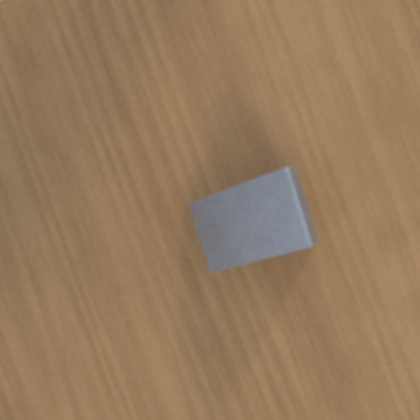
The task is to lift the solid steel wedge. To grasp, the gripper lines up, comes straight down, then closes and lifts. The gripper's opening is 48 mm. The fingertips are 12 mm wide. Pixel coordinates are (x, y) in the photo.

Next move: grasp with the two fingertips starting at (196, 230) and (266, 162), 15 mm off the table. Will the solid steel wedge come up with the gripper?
No
